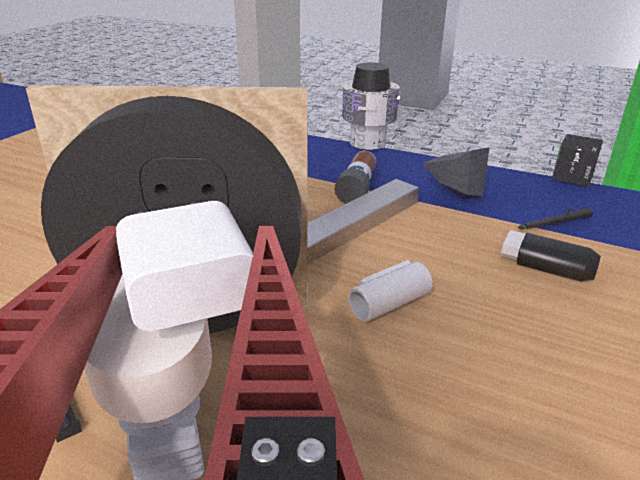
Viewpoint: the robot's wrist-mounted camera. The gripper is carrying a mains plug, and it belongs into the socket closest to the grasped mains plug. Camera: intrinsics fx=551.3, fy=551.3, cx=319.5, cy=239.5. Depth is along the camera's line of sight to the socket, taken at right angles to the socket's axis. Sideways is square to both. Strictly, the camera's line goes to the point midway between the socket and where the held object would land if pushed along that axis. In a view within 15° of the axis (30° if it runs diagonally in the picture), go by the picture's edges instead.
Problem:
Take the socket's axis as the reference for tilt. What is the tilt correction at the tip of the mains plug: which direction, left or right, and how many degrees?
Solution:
Right, 19°
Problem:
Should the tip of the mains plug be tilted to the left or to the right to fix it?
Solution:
The tip should be tilted to the right.
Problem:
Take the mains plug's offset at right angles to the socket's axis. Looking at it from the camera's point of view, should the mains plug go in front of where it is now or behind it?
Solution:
behind
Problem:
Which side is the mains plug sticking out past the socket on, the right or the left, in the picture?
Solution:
left
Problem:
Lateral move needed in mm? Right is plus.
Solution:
2 mm
